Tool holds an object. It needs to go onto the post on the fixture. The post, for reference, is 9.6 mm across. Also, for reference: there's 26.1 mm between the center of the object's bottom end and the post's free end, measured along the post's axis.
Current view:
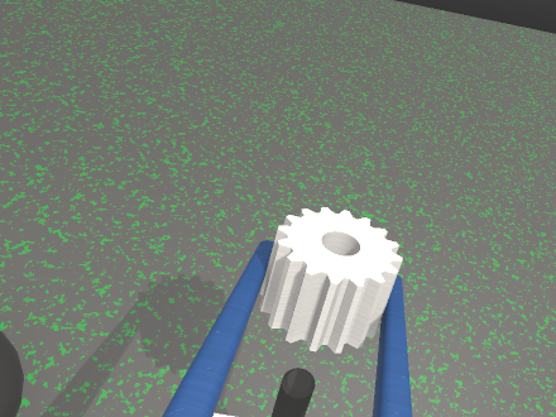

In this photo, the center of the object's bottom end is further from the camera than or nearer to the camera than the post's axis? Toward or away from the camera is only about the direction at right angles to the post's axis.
Further

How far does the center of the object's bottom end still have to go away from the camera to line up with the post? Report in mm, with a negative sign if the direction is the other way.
-4.5

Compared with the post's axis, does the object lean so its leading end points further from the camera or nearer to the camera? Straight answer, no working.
Nearer

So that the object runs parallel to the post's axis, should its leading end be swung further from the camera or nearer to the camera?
Further

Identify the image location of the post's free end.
(299, 380)

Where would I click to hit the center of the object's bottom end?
(321, 306)

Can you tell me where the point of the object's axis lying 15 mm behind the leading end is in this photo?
(335, 262)

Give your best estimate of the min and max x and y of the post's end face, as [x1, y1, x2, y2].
[287, 369, 311, 391]

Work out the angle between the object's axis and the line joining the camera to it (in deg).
51

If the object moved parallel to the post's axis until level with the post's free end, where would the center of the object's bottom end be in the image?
(301, 366)

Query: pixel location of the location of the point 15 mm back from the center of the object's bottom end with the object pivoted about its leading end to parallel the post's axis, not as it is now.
(333, 268)
